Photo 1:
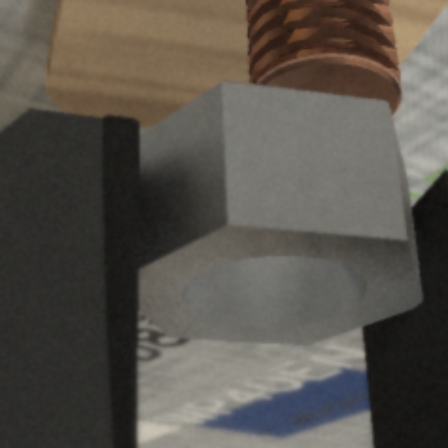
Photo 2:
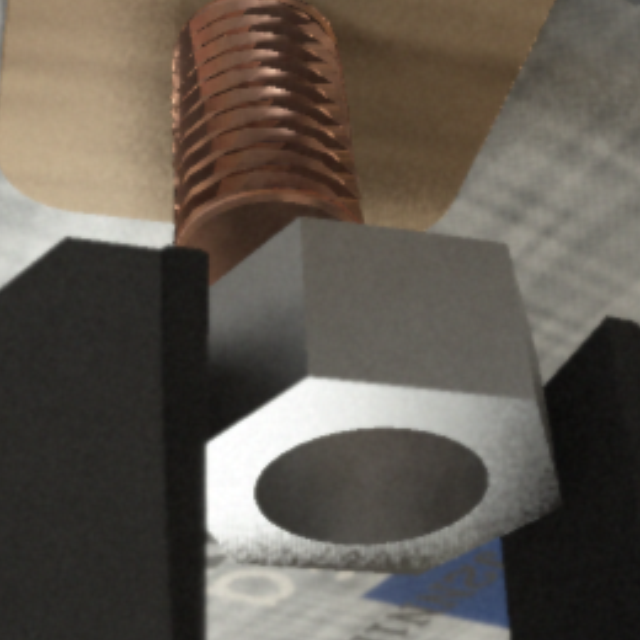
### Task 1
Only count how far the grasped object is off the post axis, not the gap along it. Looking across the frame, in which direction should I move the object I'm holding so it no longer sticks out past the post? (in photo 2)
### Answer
To the left.
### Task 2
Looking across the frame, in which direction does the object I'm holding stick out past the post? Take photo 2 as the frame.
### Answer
To the right.
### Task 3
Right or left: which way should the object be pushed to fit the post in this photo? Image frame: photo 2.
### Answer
It should be pushed to the left.
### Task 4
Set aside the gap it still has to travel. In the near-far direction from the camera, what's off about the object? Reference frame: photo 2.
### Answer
It's too far from the camera.
